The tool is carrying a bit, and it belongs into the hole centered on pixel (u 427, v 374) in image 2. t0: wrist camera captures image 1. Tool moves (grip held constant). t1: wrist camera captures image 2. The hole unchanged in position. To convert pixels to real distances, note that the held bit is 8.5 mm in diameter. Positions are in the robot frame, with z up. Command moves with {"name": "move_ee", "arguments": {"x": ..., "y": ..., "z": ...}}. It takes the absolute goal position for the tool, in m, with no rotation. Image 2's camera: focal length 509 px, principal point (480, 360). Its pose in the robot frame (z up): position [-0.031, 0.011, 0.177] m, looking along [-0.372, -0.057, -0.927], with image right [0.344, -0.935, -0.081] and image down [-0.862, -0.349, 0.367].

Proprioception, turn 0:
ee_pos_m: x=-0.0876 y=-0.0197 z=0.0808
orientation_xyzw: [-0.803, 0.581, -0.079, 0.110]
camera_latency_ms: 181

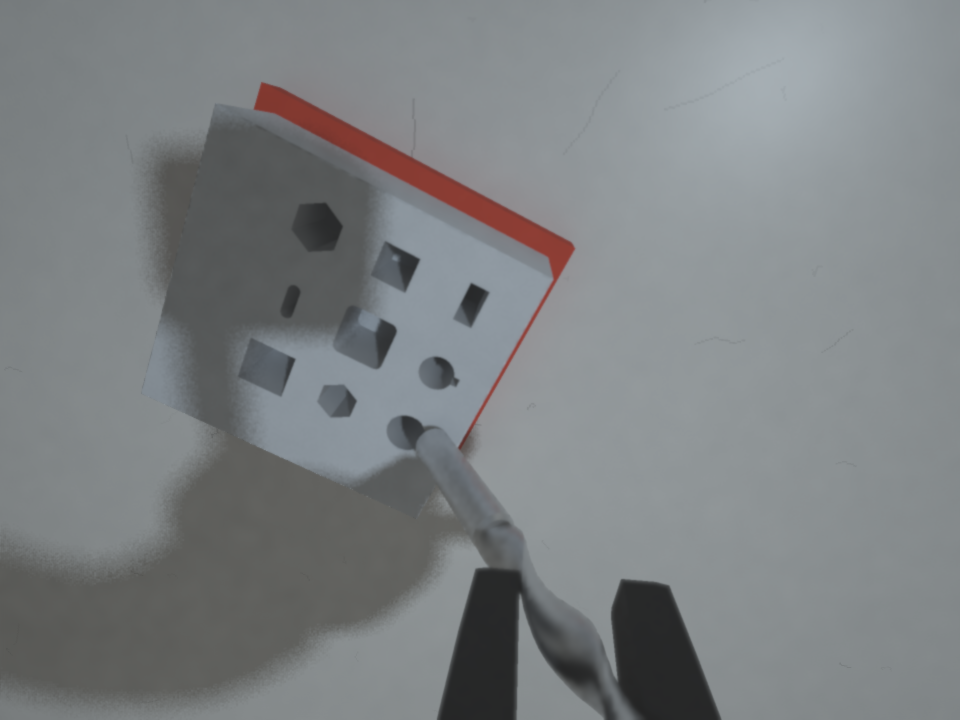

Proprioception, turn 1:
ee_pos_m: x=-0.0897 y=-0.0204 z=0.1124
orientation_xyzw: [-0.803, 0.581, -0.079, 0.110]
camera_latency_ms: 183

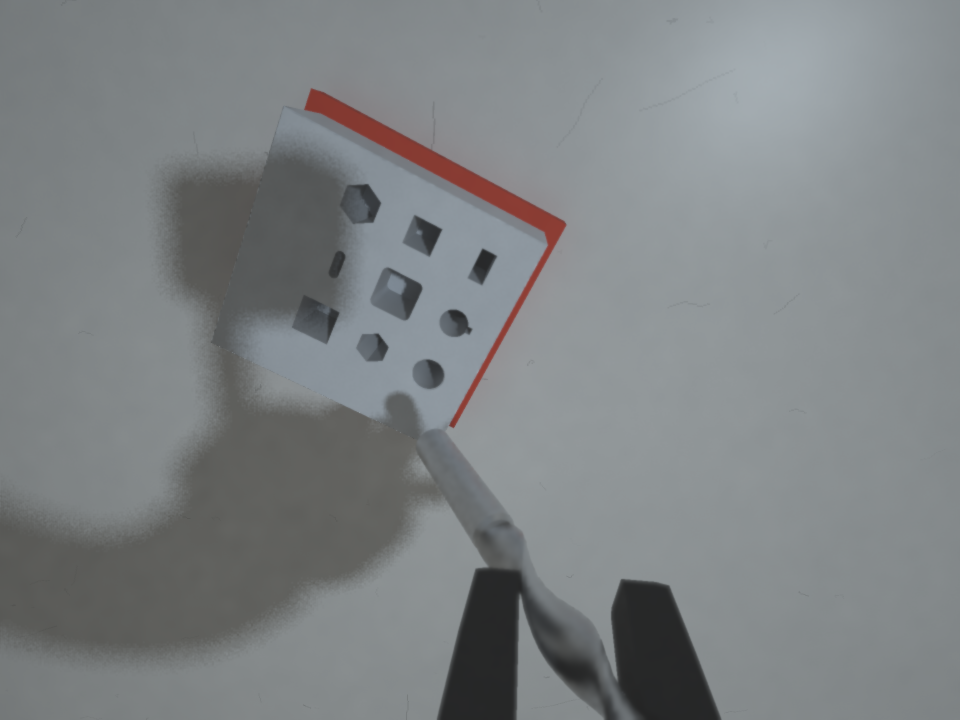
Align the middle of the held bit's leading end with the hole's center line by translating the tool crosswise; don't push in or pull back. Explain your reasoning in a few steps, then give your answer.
Now at x=-0.0897 y=-0.0204 z=0.1124
Move by x=0.0009 y=0.0075 z=0.0000
x: -0.0897 + 0.0009 = -0.0888
y: -0.0204 + 0.0075 = -0.0129
z: 0.1124 + 0.0000 = 0.1124
Answer: {"name": "move_ee", "arguments": {"x": -0.0888, "y": -0.0129, "z": 0.1124}}

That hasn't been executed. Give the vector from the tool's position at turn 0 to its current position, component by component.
x=-0.0021 y=-0.0007 z=0.0316

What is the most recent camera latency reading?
183 ms

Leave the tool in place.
{"name": "move_ee", "arguments": {"x": -0.0897, "y": -0.0204, "z": 0.1124}}
